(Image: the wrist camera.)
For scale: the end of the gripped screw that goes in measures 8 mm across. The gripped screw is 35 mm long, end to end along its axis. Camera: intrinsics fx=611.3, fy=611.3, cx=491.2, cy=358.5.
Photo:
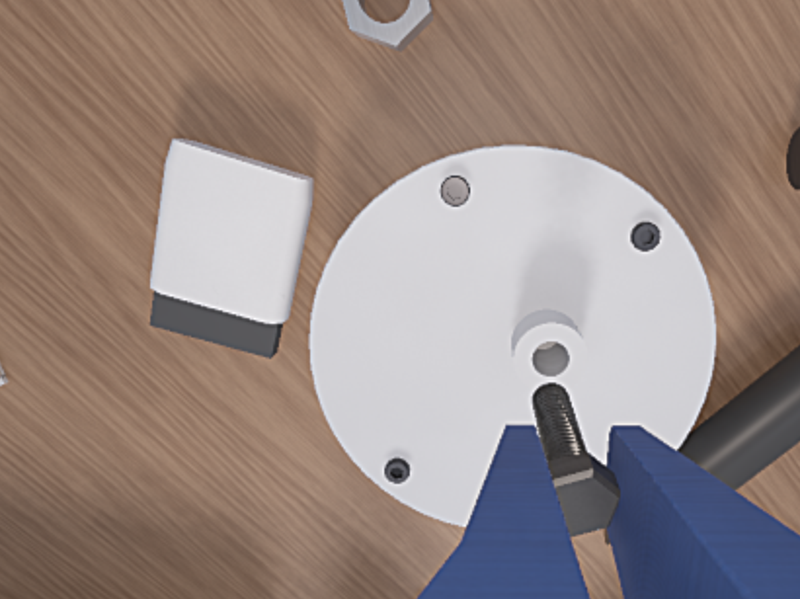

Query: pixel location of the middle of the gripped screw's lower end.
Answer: (549,398)
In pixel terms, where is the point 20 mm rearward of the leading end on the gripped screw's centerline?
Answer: (565,453)
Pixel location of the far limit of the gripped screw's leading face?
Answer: (554,412)
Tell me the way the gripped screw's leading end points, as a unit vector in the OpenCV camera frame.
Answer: [-0.05, -0.45, 0.89]
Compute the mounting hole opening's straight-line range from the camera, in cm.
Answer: 14.1 cm
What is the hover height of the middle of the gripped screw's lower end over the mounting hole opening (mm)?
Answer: 14 mm
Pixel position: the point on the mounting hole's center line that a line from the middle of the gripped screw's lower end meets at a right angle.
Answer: (558,381)
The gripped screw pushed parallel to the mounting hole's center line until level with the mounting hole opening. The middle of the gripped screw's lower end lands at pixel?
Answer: (543,374)
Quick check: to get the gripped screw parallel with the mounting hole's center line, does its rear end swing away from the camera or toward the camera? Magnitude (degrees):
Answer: Toward, 8°
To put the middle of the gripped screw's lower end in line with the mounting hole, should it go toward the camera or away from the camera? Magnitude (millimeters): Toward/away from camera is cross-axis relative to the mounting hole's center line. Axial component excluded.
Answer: Toward, 3 mm
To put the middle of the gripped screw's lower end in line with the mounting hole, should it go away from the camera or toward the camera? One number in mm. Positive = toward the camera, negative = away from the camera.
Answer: 3
